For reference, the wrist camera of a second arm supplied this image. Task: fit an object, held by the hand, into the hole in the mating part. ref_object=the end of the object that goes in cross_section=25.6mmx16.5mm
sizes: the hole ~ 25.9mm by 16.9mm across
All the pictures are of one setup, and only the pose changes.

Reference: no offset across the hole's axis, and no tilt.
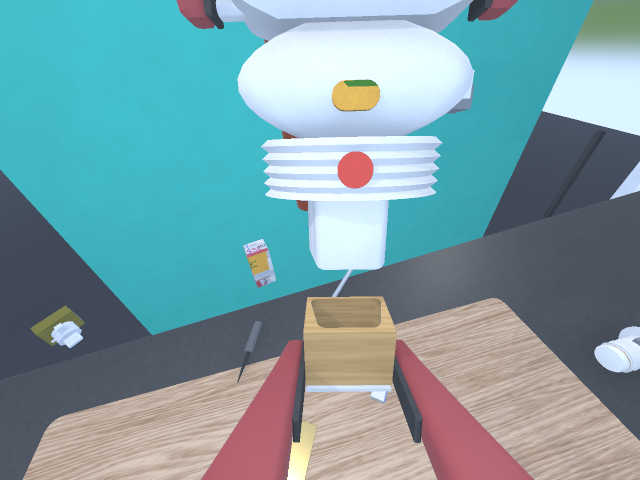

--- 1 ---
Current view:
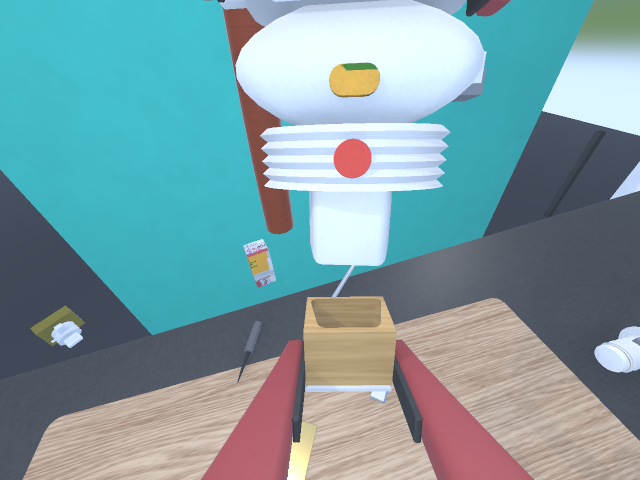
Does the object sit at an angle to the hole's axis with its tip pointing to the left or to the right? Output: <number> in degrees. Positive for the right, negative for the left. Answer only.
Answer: 0
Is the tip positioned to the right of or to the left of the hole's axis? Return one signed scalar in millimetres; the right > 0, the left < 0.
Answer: 0.1
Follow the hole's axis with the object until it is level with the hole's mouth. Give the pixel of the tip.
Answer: [347, 316]
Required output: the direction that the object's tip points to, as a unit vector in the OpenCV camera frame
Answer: [0.01, 0.95, 0.33]

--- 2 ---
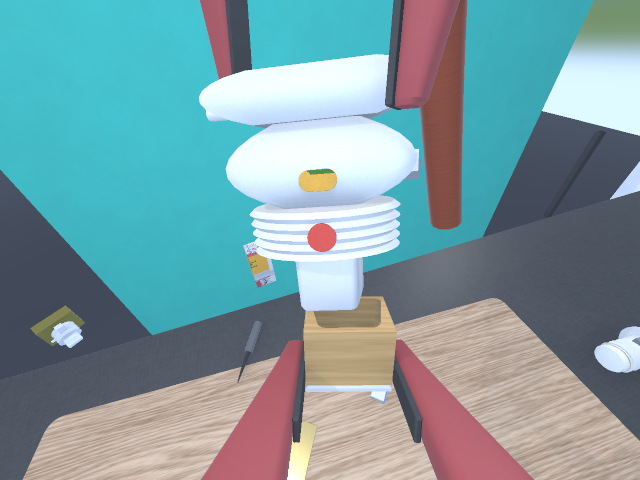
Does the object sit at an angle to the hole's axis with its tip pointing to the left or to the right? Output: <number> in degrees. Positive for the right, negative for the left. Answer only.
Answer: 4
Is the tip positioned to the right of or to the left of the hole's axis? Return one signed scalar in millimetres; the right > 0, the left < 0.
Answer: -6.0
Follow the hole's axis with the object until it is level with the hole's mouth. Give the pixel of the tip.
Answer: [330, 299]
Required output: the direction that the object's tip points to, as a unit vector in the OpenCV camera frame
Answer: [0.09, 0.94, 0.34]

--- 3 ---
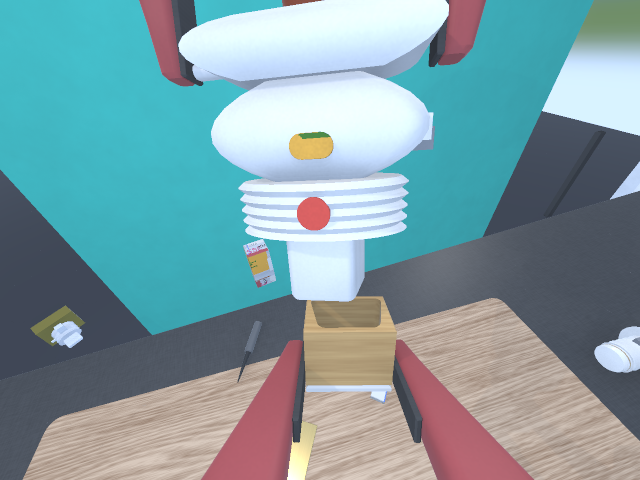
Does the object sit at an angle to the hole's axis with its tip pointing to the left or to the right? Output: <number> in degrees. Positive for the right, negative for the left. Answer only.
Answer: 2
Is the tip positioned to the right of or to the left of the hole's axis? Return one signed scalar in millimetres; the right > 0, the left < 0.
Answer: -7.2
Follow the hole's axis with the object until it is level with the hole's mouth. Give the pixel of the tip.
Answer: [326, 312]
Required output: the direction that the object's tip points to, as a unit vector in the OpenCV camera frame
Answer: [0.06, 0.94, 0.33]

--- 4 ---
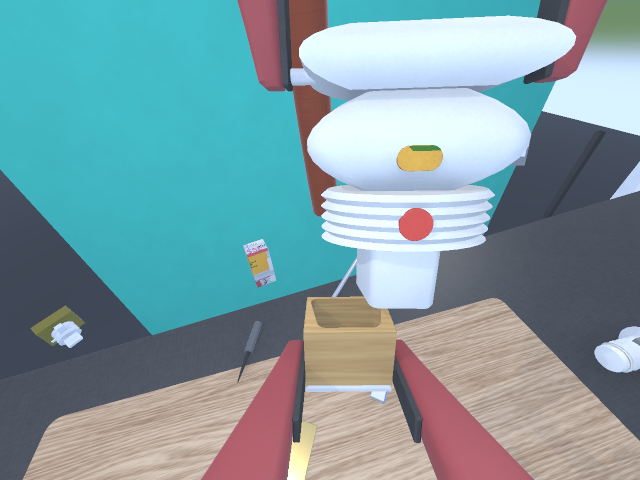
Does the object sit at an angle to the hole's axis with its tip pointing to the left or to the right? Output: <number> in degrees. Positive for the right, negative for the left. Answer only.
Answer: 0
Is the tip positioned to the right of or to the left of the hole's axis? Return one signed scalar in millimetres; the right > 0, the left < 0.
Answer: 15.9
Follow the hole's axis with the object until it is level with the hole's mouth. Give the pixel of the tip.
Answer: [393, 310]
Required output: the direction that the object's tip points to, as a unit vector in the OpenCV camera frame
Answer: [0.02, 0.94, 0.33]

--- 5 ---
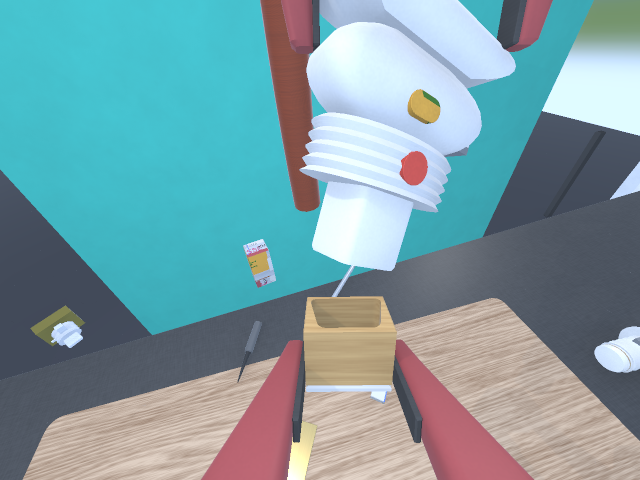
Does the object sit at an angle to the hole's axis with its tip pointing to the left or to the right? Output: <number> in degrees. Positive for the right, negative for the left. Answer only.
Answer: -14
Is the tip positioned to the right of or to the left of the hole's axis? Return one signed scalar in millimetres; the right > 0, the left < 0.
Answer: 2.3
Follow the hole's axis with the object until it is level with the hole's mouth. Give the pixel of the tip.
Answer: [353, 315]
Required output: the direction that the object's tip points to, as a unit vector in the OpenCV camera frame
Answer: [-0.25, 0.96, 0.11]

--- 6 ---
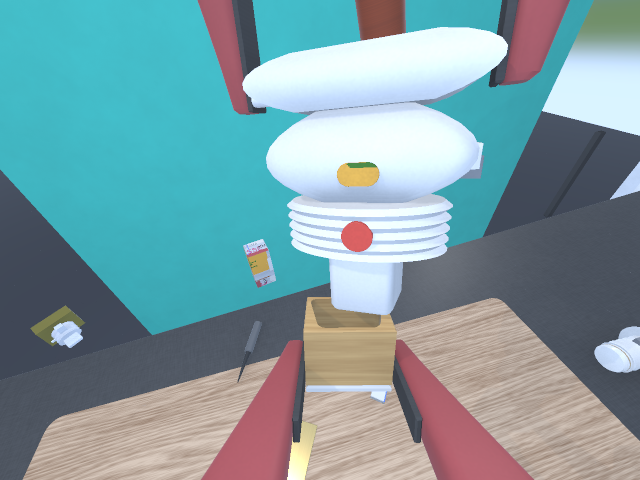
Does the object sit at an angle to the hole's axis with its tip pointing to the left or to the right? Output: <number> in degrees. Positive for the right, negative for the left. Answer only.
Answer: 2
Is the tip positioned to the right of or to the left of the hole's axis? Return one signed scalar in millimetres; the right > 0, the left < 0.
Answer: 5.6
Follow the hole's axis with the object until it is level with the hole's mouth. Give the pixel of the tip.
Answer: [363, 306]
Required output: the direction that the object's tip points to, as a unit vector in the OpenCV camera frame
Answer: [0.06, 0.93, 0.37]

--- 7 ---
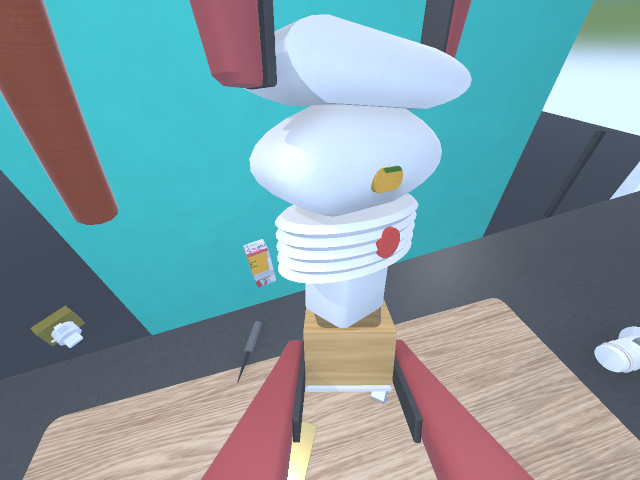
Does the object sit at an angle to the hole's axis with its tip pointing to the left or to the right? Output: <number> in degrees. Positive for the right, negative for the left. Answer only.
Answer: -2
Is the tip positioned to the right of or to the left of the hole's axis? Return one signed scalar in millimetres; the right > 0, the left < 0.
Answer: 0.1
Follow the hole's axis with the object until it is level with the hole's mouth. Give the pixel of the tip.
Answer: [347, 311]
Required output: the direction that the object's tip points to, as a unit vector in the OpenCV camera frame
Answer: [-0.01, 0.91, 0.42]
